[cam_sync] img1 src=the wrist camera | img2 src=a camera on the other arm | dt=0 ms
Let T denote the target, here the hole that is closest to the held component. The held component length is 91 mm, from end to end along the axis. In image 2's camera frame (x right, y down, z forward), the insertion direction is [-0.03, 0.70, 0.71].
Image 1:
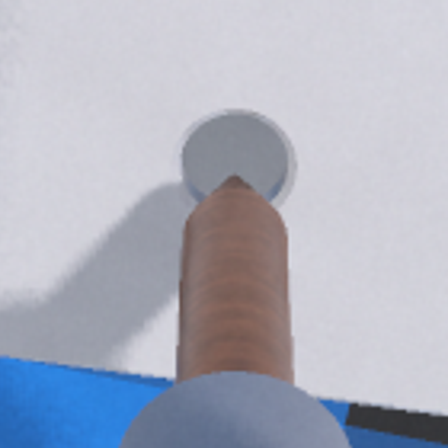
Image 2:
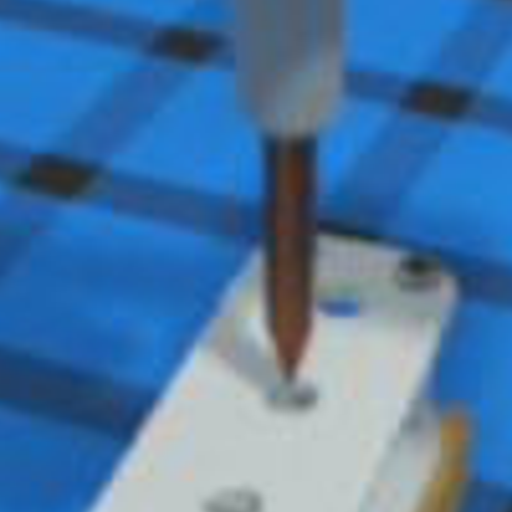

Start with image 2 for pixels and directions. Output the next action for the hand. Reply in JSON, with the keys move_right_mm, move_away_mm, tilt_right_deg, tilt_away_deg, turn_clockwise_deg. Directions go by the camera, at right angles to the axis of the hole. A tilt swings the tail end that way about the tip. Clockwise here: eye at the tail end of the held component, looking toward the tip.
{"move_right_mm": 0.1, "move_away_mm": 0.0, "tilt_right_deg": 0, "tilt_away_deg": 1, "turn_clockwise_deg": 0}
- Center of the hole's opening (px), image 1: (234, 167)
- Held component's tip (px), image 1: (234, 181)
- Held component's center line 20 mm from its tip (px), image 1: (234, 332)
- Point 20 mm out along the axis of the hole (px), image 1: (229, 315)
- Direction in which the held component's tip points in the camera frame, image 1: [0.09, -0.45, 0.89]
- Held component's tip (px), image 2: (290, 383)
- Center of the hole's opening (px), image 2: (291, 395)
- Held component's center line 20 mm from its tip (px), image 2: (289, 235)
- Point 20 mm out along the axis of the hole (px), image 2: (291, 248)
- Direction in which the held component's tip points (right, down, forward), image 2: [-0.03, 0.70, 0.72]
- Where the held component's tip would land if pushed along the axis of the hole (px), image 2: (290, 395)
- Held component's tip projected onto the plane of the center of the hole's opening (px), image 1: (234, 170)
